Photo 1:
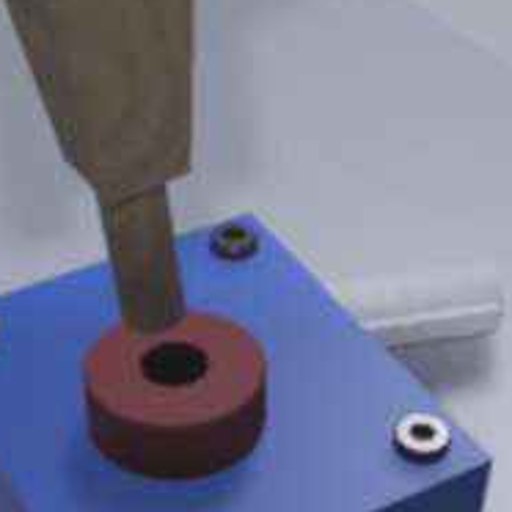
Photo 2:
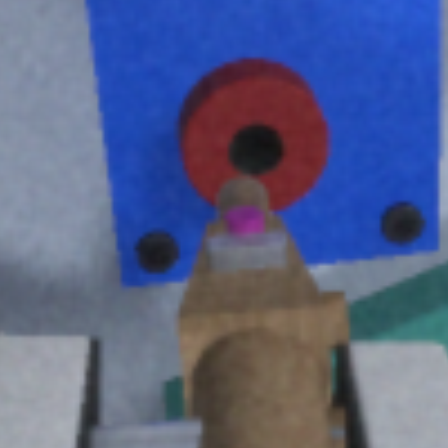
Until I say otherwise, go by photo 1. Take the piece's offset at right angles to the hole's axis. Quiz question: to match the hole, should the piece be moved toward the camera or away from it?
Away from it
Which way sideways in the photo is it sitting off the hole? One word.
left
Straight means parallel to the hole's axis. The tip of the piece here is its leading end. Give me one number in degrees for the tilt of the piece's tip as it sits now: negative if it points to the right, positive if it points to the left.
-6°
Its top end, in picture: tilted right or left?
left
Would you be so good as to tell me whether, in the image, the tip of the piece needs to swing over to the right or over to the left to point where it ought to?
It needs to swing 6° over to the left.
